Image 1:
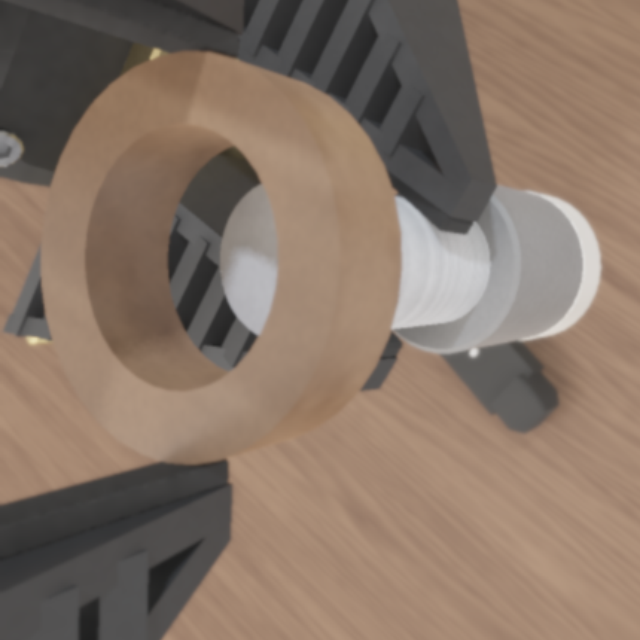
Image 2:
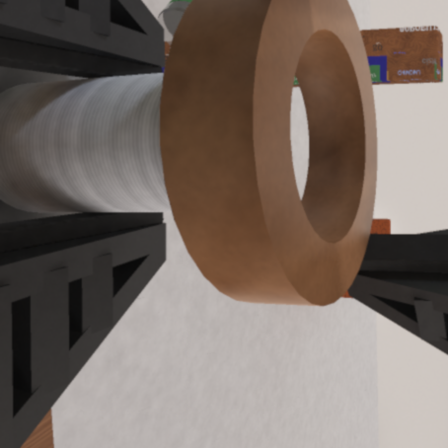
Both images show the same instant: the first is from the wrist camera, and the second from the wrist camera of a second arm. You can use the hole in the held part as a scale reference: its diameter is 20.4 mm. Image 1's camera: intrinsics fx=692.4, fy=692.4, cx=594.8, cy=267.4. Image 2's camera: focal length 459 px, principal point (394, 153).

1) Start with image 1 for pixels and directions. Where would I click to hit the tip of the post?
(280, 259)
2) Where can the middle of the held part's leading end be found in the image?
(252, 259)
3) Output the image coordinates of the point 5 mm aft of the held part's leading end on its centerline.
(200, 258)
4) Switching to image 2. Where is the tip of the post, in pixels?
(242, 140)
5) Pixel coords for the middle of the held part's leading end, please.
(268, 139)
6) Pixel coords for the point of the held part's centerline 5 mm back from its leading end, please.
(314, 137)
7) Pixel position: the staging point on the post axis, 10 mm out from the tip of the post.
(334, 136)
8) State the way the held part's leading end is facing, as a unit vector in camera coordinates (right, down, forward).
[-0.98, 0.03, 0.22]
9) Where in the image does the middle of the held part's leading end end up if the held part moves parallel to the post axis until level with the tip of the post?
(241, 140)
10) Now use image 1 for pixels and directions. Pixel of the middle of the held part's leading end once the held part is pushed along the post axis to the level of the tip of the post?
(279, 259)
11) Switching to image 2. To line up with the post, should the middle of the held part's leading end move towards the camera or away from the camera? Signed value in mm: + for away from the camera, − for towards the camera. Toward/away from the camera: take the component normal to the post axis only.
0
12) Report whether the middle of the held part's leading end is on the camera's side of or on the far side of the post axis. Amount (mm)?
0 mm
